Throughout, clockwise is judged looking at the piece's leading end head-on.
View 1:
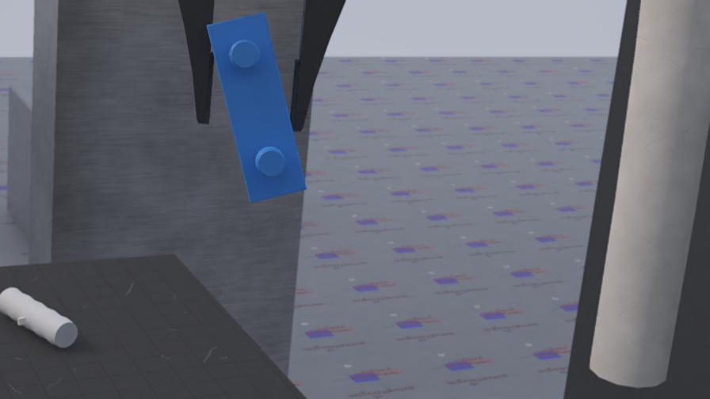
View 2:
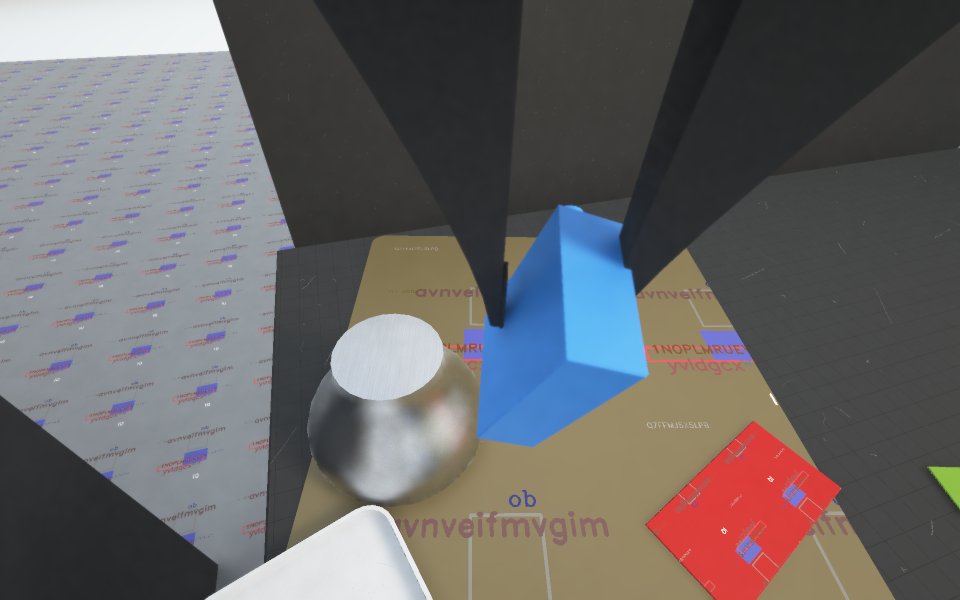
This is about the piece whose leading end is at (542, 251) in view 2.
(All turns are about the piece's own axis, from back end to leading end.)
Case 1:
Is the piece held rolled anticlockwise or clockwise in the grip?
anticlockwise
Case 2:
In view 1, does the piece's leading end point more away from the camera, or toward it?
toward
